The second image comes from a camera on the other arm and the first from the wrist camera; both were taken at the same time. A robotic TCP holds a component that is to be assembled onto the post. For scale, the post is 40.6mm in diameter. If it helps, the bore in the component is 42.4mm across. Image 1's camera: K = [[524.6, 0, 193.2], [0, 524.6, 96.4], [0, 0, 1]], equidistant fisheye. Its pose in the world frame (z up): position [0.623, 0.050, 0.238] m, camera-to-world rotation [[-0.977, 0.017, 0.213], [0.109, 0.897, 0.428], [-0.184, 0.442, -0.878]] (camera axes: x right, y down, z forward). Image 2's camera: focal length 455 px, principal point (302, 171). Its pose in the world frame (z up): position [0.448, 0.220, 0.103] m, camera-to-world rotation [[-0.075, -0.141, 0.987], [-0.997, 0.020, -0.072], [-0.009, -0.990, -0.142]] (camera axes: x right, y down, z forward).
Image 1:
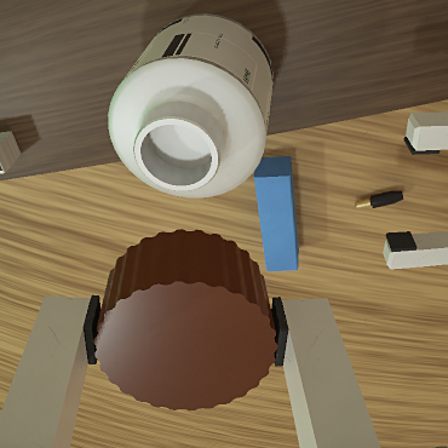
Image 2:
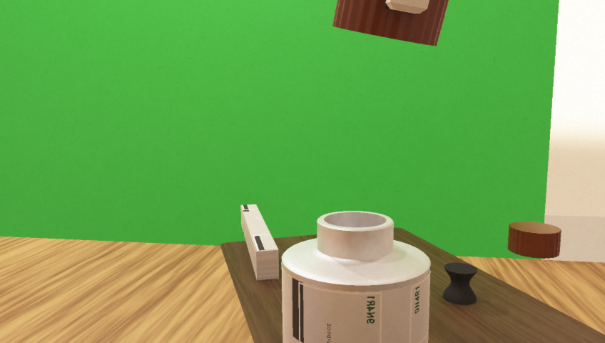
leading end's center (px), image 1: (186, 296)
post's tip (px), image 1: (175, 156)
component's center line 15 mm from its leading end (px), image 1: (185, 329)
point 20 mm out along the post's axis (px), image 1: (165, 181)
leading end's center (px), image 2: (383, 35)
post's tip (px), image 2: (354, 219)
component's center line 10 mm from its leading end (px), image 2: (389, 12)
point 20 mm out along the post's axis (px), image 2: (355, 182)
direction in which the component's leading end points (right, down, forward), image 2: [-0.17, 0.93, 0.33]
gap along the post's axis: 91.1 mm
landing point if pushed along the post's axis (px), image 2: (380, 231)
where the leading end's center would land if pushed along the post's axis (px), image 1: (226, 141)

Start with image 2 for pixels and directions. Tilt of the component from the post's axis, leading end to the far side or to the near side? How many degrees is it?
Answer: far side, 10°

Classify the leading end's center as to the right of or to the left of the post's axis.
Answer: right

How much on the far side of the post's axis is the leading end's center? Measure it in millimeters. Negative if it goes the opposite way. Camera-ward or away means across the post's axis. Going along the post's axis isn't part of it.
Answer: -21.8

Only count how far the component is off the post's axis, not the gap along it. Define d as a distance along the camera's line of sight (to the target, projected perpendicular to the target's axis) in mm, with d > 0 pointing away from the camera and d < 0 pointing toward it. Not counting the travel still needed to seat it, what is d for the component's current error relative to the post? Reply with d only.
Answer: -21.8

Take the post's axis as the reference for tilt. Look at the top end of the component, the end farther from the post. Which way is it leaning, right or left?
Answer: Right
